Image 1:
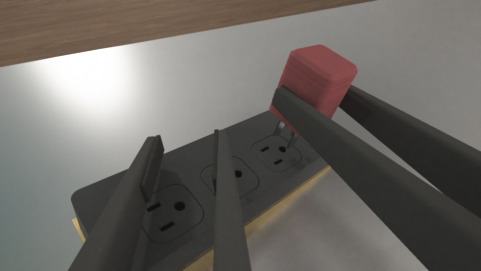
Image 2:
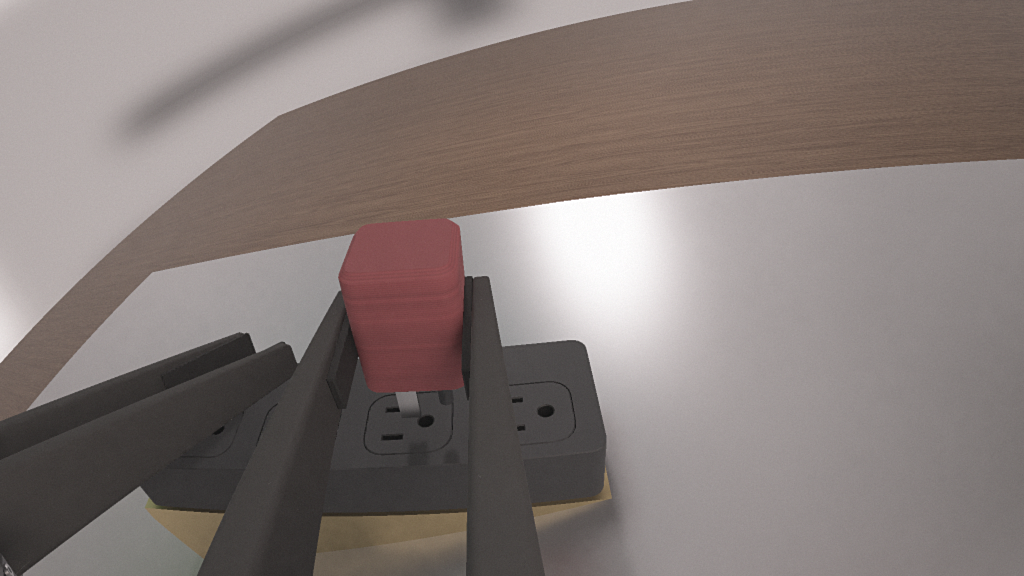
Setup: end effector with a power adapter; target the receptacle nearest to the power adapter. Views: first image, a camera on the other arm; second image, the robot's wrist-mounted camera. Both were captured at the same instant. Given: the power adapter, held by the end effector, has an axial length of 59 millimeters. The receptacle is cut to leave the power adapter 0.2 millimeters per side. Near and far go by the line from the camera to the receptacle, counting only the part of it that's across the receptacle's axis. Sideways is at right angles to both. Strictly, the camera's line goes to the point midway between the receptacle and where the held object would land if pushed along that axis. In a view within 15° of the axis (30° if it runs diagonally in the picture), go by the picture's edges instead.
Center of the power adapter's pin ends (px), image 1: (288, 138)
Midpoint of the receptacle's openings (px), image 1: (276, 152)
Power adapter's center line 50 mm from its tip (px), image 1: (319, 73)
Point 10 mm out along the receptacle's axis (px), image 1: (281, 141)
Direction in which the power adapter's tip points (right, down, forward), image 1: [-0.24, 0.73, 0.65]
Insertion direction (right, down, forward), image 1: [-0.20, 0.71, 0.67]
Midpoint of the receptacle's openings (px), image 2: (408, 421)
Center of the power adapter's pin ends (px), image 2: (429, 401)
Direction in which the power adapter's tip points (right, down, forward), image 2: [0.04, 0.82, 0.57]
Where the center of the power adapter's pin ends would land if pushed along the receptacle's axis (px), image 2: (433, 418)
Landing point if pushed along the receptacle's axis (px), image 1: (284, 146)

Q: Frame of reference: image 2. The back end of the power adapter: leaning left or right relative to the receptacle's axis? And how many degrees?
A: Right, 2°

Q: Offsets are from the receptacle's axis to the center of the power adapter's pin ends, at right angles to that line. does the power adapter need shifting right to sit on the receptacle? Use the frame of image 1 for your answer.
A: no

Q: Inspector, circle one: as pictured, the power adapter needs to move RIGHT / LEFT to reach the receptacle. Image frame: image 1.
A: Left

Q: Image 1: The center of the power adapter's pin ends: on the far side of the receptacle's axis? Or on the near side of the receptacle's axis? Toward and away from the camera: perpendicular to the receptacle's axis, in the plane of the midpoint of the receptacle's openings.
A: Far side
